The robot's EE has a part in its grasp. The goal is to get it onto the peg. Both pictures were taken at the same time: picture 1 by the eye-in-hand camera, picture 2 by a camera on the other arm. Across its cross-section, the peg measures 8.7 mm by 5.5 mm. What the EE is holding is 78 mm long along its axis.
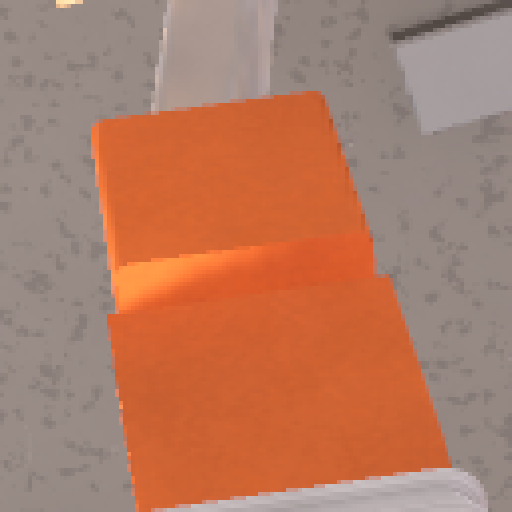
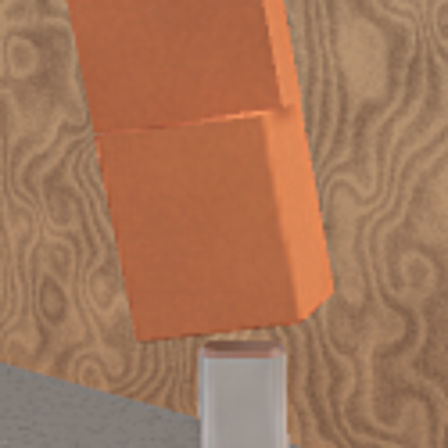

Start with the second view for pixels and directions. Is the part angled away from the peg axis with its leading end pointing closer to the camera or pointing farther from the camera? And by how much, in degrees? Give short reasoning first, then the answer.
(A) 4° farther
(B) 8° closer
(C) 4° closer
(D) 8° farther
If it were straight, the part would be seen about 76° from end-on
It's seen about 80° from end-on
Its tail end leans 80 - 76 = 4° farther from the camera, so its leading end points closer to the camera
Final answer: C
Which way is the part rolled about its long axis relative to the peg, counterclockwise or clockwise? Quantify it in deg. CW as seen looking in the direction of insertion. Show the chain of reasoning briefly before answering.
Across its leading end, its midline runs from [155, 328] to [320, 308]
Matched to the peg, that would run from [152, 332] to [323, 304]
So it's rolled about 13° clockwise
Final answer: 13° clockwise
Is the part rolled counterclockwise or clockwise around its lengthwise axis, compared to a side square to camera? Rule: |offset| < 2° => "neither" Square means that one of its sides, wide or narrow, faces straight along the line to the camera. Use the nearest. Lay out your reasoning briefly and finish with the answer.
Across its leading end, its midline runs from [155, 328] to [320, 308]
Square to the camera, that would run from [151, 333] to [322, 302]
So it's rolled about 18° clockwise
Final answer: Clockwise
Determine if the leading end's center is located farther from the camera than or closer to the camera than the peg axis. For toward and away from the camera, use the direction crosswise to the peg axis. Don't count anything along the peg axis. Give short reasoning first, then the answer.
The second view: leading end at [237, 318], peg at [242, 345]
The first view: leading end at [216, 189], peg at [204, 154]
Let g be the gap along the axis, d the offset away from the second view's camera, and s the offset to the right in the second view
s ≈ -0.4 mm
In the second view it looks 2.7 mm out along the axis: 0.97 g + 0.24 d = 2.7
In the first view it looks 2.4 mm out along the axis: 0.49 g + 0.77 d + 0.4 s = 2.4
Solving: g = 2.3 mm, d = 1.8 mm
Final answer: Farther
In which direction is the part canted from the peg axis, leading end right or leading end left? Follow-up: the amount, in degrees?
10° right
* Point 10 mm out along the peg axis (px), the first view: [195, 224]
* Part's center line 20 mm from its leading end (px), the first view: [251, 335]
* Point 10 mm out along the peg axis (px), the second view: [240, 246]
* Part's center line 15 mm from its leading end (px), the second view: [208, 169]
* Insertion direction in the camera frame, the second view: [-0.02, 0.95, 0.32]
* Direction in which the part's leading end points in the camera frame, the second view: [0.15, 0.94, 0.29]
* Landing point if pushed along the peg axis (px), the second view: [238, 340]
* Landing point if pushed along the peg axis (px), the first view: [217, 173]
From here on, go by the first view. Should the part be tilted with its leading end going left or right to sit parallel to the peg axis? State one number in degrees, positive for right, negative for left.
10
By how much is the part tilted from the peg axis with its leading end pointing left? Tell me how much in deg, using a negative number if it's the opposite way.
10
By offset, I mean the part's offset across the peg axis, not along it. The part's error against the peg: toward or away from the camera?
Away
